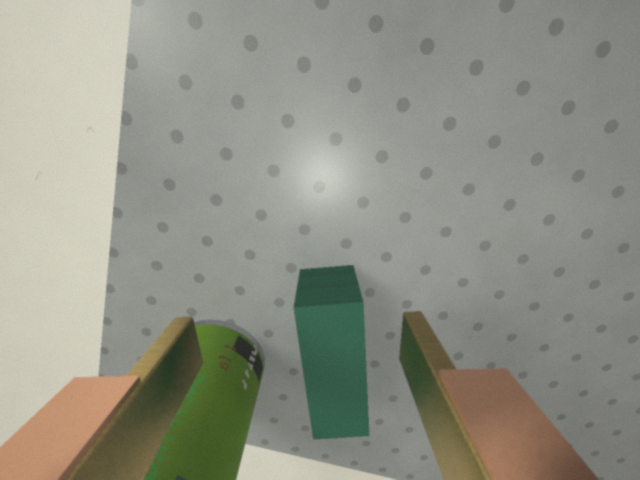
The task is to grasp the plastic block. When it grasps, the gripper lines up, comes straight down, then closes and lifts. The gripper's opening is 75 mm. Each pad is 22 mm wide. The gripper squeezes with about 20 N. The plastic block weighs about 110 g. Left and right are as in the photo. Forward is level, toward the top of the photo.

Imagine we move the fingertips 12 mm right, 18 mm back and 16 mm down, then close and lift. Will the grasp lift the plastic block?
No.

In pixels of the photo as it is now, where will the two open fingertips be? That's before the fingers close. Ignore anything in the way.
[248, 347] and [412, 343]

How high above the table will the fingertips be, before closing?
48 mm

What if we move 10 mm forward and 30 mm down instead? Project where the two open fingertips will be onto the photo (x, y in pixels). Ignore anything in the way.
[224, 277] and [383, 273]

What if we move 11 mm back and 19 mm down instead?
[222, 329] and [385, 326]

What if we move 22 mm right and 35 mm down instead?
[273, 290] and [423, 287]
